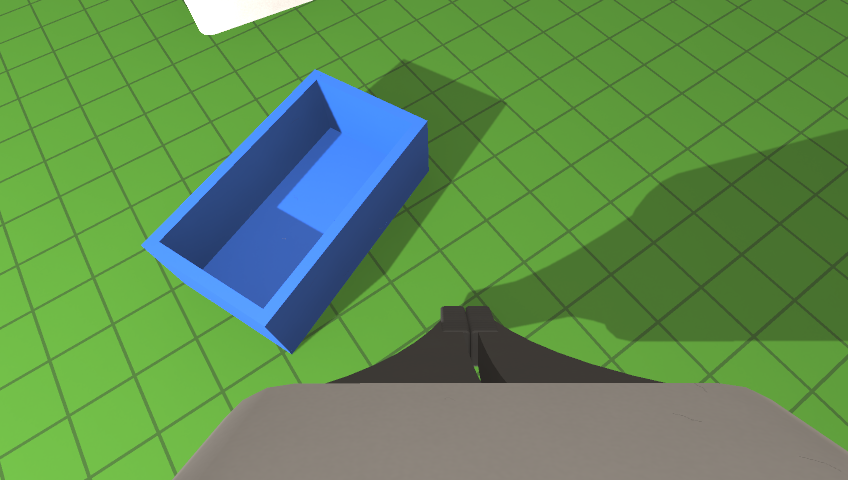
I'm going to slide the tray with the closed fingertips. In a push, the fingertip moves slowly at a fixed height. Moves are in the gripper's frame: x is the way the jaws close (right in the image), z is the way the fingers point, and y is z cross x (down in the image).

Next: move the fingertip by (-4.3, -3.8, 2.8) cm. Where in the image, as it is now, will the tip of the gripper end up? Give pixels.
(350, 206)

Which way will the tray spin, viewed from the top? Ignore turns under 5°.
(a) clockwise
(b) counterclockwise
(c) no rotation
b
